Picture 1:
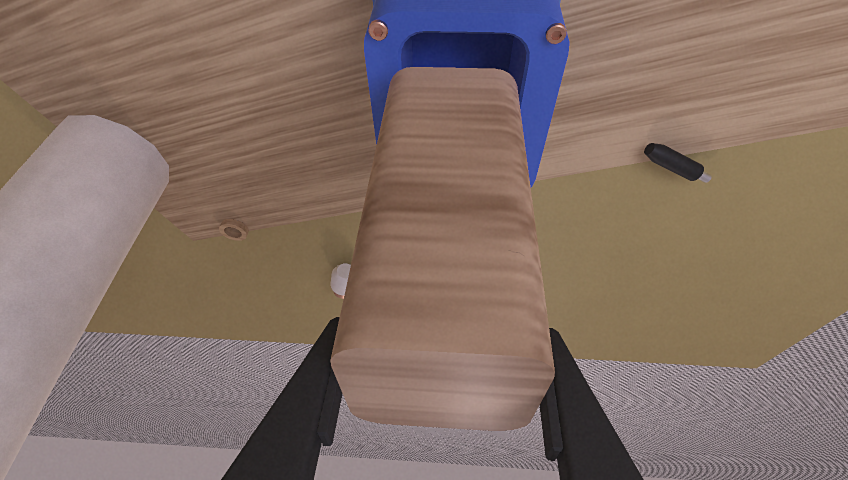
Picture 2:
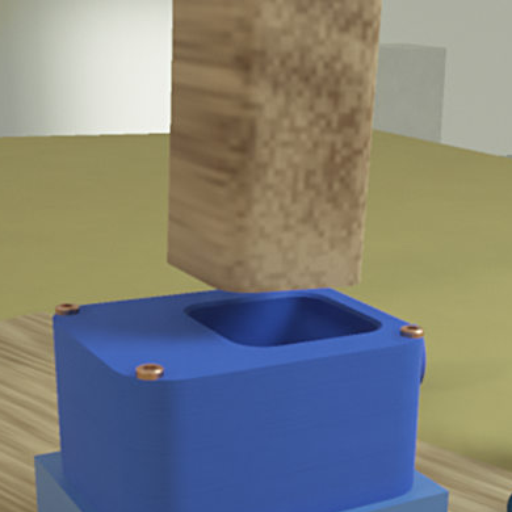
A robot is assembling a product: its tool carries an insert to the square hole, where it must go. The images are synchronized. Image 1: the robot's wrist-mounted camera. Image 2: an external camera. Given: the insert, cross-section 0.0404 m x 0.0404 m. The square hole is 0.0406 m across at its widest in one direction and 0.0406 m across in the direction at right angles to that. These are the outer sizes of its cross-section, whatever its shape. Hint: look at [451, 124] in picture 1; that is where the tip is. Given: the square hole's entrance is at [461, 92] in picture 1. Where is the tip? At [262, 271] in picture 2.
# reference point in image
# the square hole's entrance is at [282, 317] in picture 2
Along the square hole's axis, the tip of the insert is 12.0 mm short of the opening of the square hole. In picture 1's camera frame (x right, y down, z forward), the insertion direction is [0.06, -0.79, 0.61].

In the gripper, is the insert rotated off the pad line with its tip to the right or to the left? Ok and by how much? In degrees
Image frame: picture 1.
0 deg

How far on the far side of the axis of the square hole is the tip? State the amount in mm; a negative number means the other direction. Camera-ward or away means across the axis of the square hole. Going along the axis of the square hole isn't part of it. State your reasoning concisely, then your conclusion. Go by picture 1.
Picture 1: tip at [451, 124], square hole at [461, 92]
Picture 2: tip at [262, 271], square hole at [282, 317]
Let g be the gap along the axis, d the offset away from picture 1's camera, and s the offset to the right in picture 1
s ≈ -2.9 mm
In picture 1 it looks 10.2 mm out along the axis: 0.56 g + 0.83 d + 0.01 s = 10.2
In picture 2 it looks 11.6 mm out along the axis: 0.96 g - 0.14 d - 0.24 s = 11.6
Solving: g = 12.0 mm, d = 4.2 mm
=> 4.2

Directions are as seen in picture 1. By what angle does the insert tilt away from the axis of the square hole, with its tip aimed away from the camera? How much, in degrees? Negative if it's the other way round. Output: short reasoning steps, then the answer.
If it were straight, the insert would be seen about 38° from end-on
It's seen about 35° from end-on
Its rear end leans 38 - 35 = 3° nearer to the camera, so its tip points further from the camera
=> 3
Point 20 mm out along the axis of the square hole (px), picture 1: [460, 129]
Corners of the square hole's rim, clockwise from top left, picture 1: [399, 33], [530, 36], [511, 140], [405, 136]
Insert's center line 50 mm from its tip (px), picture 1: [446, 237]
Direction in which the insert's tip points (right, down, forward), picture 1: [0.06, -0.76, 0.64]
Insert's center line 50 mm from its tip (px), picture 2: [272, 66]
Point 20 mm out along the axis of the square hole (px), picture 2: [283, 240]
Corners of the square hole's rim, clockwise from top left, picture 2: [177, 306], [310, 290], [391, 328], [248, 349]
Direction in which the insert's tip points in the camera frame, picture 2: [-0.08, 0.94, 0.32]
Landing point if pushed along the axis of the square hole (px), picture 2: [262, 316]
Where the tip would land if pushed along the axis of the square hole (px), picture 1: [452, 102]

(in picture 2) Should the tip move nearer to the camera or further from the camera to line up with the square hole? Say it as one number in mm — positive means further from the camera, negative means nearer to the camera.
-0.5
